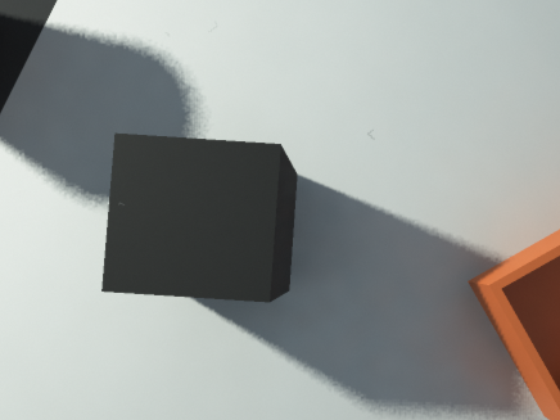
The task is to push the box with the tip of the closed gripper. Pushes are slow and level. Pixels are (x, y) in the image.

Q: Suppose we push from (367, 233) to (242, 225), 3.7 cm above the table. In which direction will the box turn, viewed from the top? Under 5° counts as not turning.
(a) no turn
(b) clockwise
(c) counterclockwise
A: a
